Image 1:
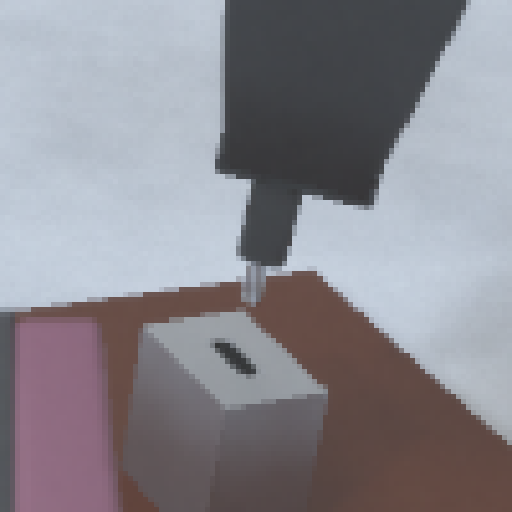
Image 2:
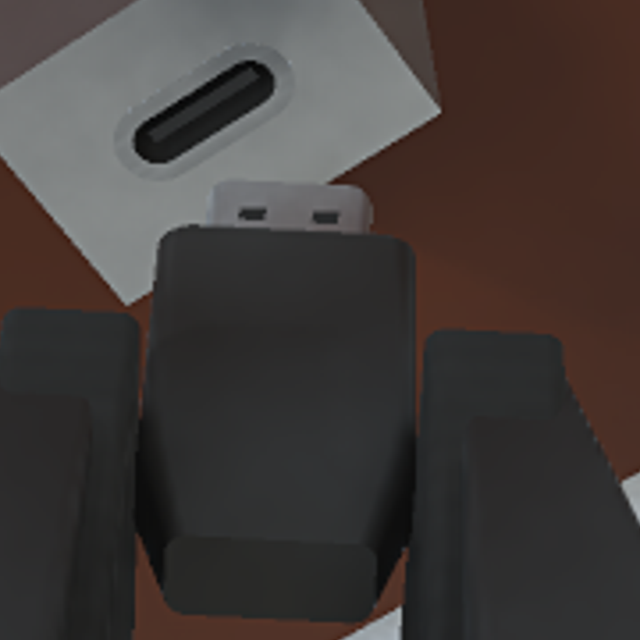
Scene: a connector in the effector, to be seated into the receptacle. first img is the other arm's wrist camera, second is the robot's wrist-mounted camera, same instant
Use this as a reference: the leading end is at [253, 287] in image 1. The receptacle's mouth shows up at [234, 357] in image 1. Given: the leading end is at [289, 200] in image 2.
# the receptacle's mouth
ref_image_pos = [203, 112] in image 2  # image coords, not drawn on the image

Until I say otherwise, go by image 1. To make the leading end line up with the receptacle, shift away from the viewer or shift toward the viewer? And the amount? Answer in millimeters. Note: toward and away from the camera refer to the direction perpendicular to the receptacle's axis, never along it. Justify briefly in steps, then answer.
Image 1: leading end at [253, 287], receptacle at [234, 357]
Image 2: leading end at [289, 200], receptacle at [203, 112]
Let g be the gap along the axis, d the offset away from image 1's camera, and s the offset to the right in image 1
s ≈ 0.8 mm
In image 1 it looks 9.0 mm out along the axis: 0.87 g + 0.49 d = 9.0
In image 2 it looks 4.1 mm across the axis (right is positive): 1.0 d - 0.06 s = 4.1
Solving: g = 8.0 mm, d = 4.1 mm
Answer: toward, 4.1 mm
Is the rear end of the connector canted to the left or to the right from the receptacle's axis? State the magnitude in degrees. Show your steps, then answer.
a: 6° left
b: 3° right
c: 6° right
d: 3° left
Leading end at [253, 287]
10 mm back along its center line: [269, 219]
If it were straight, that would be at [265, 215]
The difference has a component of 4.5 px to the right
At about 8.23 px/mm, that's 4.5 / 8.23 = 0.5 mm
Its rear end leans asin(0.5 / 10) = 3° that way, so its leading end points to the left
Answer: b
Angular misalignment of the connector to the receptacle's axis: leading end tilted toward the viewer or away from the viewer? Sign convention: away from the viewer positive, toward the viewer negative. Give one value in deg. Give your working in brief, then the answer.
Leading end at [253, 287]
10 mm back along its center line: [269, 219]
If it were straight, that would be at [265, 215]
The difference has a component of 2.7 px toward the viewer
At about 3.6 px/mm, that's 2.7 / 3.6 = 0.8 mm
Its rear end leans asin(0.8 / 10) = 5° that way, so its leading end points away from the viewer
Answer: +5
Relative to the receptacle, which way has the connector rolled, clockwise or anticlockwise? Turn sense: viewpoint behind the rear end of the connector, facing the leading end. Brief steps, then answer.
Across its leading end, its midline runs from [243, 284] to [262, 289]
Matched to the receptacle, that would run from [244, 288] to [261, 286]
So it's rolled about 36° clockwise
Answer: clockwise
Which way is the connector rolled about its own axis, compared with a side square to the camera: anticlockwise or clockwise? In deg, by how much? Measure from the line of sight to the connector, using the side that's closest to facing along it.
Can't tell exactly from this view: probably between 27° clockwise and 9° anticlockwise. A closer look or another angle would help.
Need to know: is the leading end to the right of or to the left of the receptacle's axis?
right
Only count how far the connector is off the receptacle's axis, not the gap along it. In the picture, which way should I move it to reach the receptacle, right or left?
left
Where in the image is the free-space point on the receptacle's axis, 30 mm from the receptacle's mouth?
[272, 139]
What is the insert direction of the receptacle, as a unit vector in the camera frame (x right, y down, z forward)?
[-0.12, 0.92, 0.38]
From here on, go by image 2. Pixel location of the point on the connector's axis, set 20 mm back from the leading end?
[277, 435]
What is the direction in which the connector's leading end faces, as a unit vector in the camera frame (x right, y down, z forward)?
[0.05, -0.63, 0.78]
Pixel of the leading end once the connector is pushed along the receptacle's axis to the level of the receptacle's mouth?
[282, 125]
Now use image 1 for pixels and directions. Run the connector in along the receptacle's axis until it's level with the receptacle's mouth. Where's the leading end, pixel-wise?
[243, 342]
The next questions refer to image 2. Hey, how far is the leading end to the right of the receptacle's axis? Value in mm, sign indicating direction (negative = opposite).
+4.1
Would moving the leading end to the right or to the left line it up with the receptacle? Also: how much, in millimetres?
left, 4.1 mm
